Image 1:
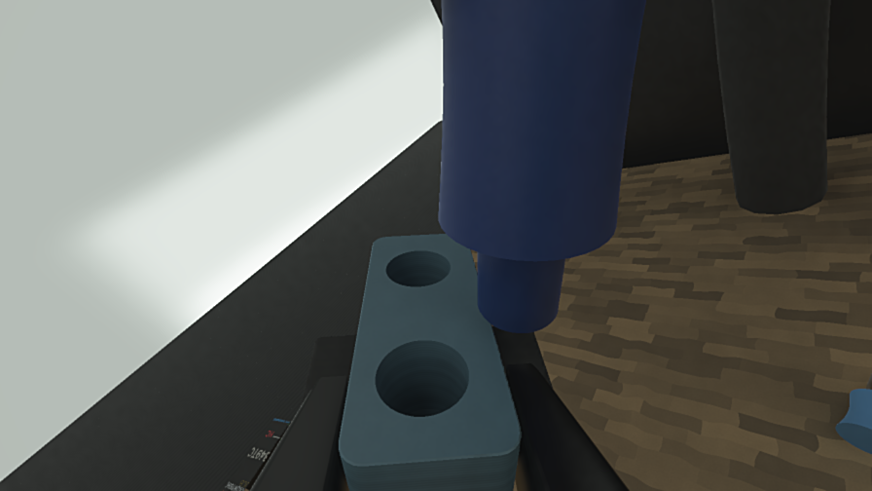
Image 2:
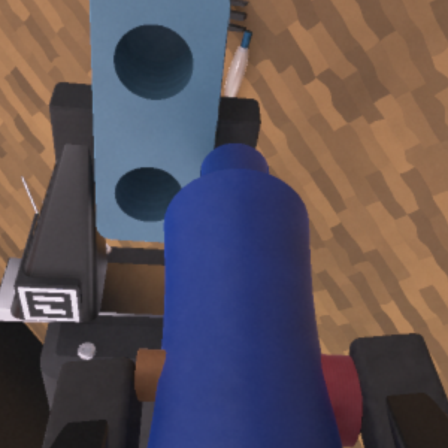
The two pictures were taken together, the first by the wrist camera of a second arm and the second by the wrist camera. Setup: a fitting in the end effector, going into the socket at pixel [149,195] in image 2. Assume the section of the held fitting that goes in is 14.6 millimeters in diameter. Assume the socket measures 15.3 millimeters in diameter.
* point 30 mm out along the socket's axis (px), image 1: (411,206)
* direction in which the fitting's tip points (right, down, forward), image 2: [-0.02, -0.62, 0.78]
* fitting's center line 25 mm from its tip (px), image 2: (237,249)

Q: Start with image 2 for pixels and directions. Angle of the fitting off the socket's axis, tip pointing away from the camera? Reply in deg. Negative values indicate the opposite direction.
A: -1

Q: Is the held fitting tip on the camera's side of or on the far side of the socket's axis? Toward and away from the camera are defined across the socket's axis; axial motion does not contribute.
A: camera's side

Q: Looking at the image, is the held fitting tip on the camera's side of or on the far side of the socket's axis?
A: camera's side
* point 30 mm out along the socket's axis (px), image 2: (138,290)
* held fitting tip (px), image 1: (516,306)

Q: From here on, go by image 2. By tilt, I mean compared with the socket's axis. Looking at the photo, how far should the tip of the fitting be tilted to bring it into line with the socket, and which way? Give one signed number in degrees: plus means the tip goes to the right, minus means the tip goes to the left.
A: -2°

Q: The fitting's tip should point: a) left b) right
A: a
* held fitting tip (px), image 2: (234,171)
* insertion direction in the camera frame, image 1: [0.02, 0.87, 0.49]

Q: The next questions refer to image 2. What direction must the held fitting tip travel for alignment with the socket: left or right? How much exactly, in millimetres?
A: 18.7 mm left

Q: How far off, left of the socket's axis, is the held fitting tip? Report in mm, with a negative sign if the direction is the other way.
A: -18.7
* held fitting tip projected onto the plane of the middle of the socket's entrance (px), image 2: (233,161)
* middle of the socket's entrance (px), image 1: (422,374)
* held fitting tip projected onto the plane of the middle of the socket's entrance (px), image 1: (515,322)

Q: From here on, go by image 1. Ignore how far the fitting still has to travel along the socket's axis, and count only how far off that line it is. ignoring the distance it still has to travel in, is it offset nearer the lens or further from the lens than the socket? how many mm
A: further from the lens, 13.7 mm
